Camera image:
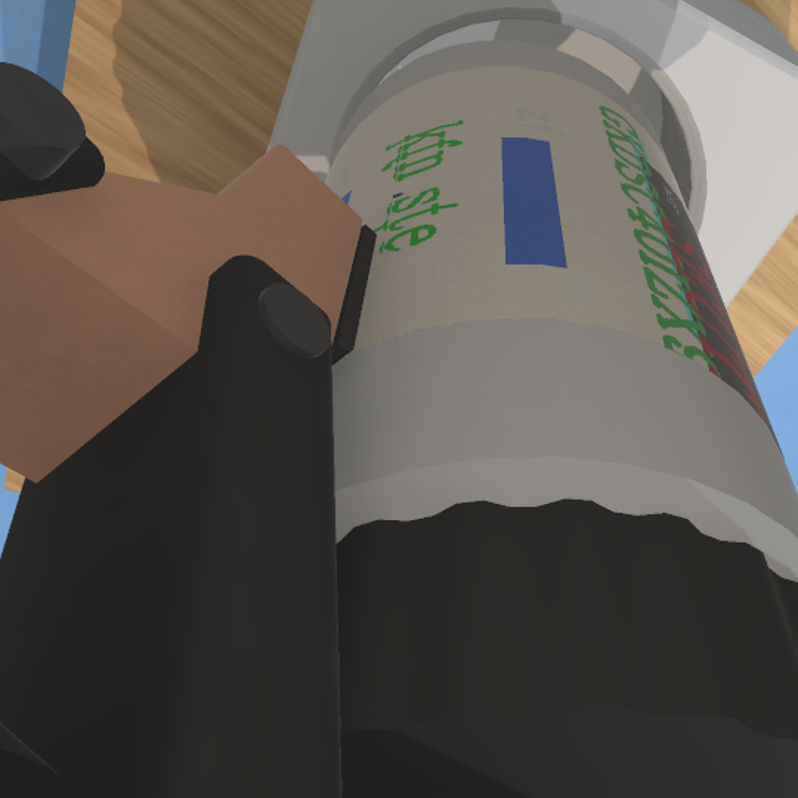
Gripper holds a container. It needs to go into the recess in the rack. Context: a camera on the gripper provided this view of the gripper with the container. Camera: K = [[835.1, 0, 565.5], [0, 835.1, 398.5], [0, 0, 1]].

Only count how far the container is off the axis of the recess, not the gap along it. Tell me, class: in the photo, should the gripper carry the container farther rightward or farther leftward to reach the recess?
It should carry it farther rightward.

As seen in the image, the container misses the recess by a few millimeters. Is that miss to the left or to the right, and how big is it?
To the left, 2.6 mm

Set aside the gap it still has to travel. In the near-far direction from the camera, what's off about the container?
It's too near the camera.

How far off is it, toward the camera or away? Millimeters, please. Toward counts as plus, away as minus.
+4.0 mm

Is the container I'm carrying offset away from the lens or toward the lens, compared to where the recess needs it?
It's offset toward the lens.
